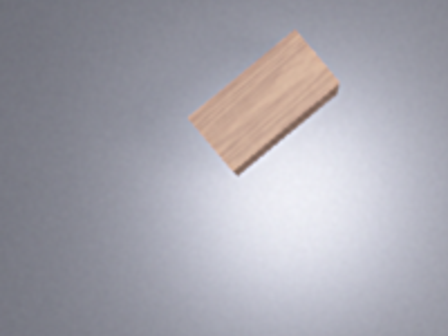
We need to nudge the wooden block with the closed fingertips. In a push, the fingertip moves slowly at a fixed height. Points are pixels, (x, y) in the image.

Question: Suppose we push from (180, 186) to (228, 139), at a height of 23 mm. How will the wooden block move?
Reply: It slides along with almost no turn.
